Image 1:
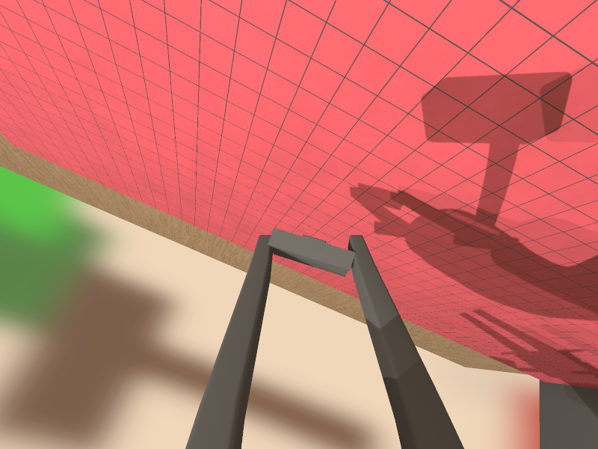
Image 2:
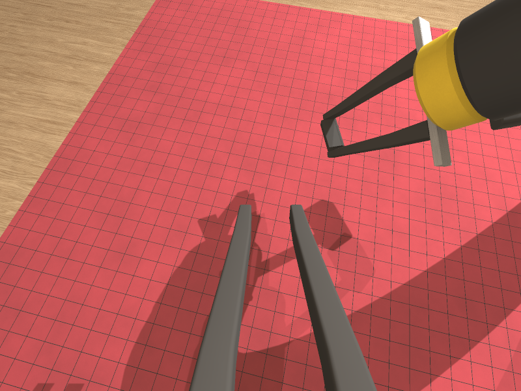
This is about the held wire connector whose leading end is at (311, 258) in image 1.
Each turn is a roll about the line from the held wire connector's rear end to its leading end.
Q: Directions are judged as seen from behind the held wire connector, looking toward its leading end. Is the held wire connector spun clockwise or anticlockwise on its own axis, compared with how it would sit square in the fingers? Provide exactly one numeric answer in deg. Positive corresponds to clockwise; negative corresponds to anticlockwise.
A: 19

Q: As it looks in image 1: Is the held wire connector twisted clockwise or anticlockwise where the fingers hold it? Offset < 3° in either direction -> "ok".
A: clockwise

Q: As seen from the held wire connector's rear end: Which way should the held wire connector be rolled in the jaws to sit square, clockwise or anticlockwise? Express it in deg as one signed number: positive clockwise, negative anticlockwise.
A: -19
